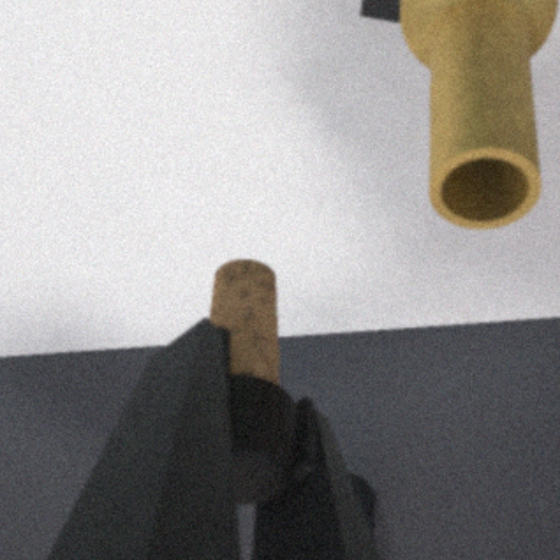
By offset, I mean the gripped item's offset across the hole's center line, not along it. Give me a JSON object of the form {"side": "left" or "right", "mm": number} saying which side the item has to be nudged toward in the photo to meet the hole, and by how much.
{"side": "right", "mm": 38.8}

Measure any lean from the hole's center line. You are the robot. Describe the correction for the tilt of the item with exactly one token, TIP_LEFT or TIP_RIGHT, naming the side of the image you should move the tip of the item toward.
TIP_RIGHT

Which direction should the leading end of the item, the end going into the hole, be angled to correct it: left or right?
right

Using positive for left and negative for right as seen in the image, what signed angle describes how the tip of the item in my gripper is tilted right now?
5°

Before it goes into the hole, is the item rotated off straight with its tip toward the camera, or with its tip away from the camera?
It's rotated with its tip toward the camera.

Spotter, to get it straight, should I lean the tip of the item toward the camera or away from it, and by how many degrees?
Away from the camera, 2°

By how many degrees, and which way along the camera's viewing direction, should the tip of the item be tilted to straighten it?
2° away from the camera

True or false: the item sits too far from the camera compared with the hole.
True

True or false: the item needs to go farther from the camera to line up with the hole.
False

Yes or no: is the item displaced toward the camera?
No
